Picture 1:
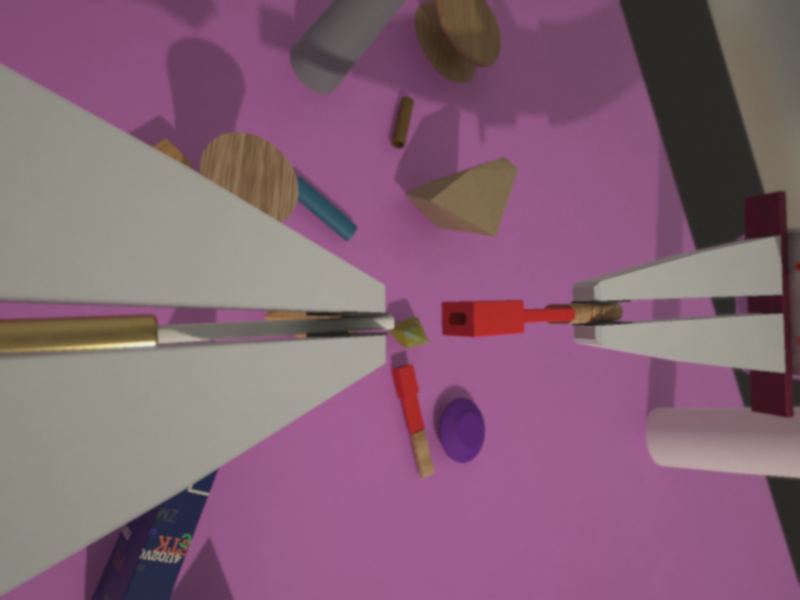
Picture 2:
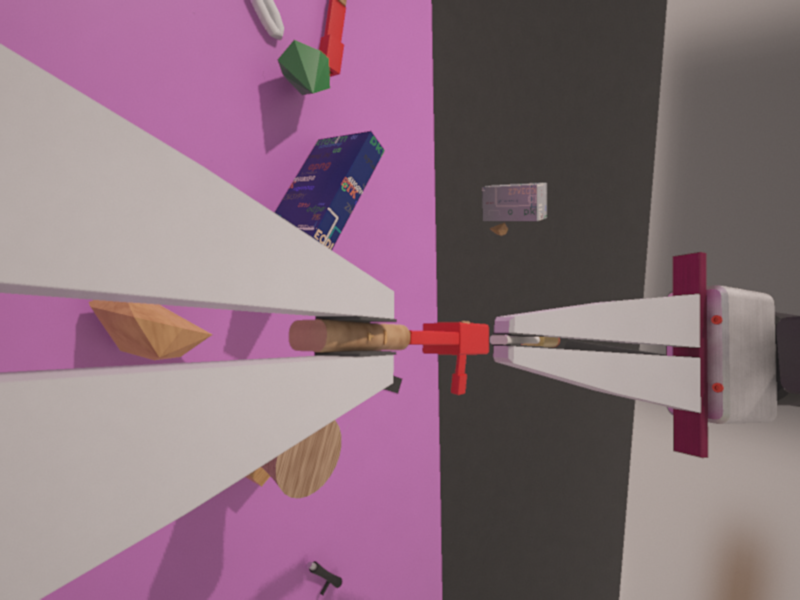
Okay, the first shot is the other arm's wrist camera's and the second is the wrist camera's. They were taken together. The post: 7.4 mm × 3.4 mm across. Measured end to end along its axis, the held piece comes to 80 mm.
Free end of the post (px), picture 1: (387, 322)
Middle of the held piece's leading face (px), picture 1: (456, 318)
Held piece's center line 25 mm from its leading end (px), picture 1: (514, 316)
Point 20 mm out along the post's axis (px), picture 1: (449, 318)
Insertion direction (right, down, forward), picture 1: [-0.86, 0.02, -0.51]
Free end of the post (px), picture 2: (498, 339)
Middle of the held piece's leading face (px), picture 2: (470, 339)
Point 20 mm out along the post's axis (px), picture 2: (481, 339)
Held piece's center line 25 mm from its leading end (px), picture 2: (434, 338)
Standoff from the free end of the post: 24.6 mm
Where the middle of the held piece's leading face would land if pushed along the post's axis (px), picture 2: (492, 339)
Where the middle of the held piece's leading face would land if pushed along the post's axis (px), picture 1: (382, 322)

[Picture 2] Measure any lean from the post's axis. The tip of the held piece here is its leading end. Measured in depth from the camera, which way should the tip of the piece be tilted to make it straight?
Away from the camera

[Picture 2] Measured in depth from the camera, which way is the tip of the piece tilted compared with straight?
Toward the camera

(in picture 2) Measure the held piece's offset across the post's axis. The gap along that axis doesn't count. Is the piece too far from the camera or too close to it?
Too far from the camera, by 2.6 mm.

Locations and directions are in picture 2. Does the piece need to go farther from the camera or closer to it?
Closer to the camera, by 2.6 mm.

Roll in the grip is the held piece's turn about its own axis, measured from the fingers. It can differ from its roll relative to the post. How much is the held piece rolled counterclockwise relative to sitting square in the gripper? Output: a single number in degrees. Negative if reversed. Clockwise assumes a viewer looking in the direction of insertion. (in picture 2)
0

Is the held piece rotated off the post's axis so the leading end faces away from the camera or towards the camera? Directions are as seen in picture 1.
Towards

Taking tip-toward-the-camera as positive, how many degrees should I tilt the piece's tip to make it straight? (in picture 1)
-5 degrees
